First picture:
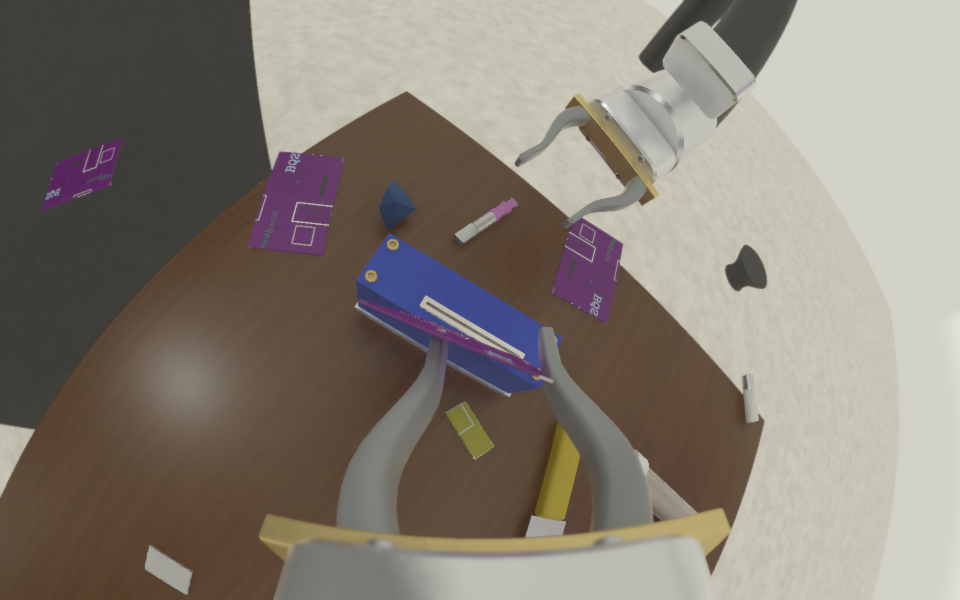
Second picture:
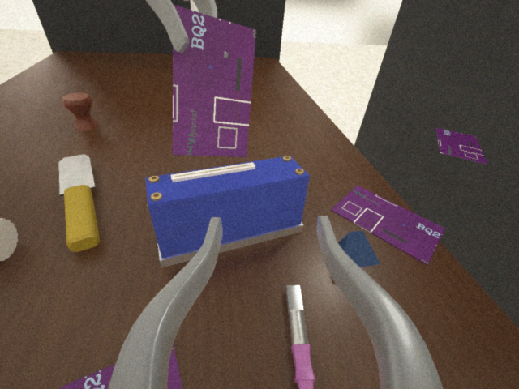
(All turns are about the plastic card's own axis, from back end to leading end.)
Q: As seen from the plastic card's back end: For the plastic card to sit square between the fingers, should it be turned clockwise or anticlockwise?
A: Anticlockwise
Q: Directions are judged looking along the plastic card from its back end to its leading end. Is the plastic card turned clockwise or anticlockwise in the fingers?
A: Clockwise
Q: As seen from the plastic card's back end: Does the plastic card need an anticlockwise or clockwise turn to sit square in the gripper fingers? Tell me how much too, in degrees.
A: 23.0 degrees anticlockwise
